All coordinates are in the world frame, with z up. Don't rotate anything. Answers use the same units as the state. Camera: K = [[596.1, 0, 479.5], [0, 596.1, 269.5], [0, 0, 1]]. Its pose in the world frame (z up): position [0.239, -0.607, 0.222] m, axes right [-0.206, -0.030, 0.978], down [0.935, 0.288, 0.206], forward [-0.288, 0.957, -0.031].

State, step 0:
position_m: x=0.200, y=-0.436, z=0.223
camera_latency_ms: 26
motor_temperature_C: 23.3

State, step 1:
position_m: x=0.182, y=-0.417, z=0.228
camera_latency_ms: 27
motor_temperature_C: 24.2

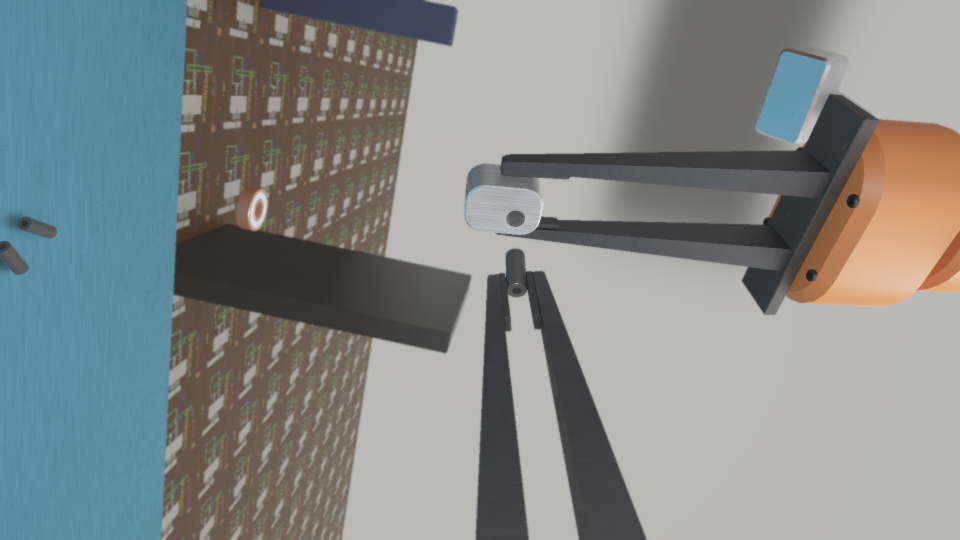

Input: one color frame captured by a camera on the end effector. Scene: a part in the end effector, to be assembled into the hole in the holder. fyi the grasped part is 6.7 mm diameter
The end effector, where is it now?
x=0.182, y=-0.417, z=0.228
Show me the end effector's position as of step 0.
x=0.200, y=-0.436, z=0.223
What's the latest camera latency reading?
27 ms
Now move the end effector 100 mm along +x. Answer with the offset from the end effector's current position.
x=0.100, y=0.000, z=0.000
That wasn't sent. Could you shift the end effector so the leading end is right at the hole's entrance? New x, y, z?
x=0.165, y=-0.409, z=0.226
